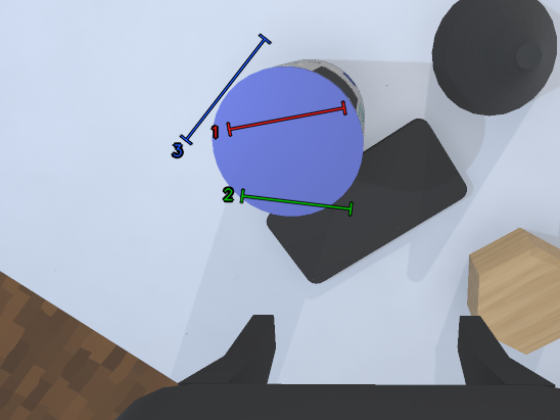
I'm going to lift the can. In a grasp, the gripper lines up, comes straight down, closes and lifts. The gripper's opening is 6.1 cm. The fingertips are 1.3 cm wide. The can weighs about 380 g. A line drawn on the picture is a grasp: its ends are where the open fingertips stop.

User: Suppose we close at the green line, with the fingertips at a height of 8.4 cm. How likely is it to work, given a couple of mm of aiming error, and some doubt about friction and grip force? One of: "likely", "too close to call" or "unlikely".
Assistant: unlikely
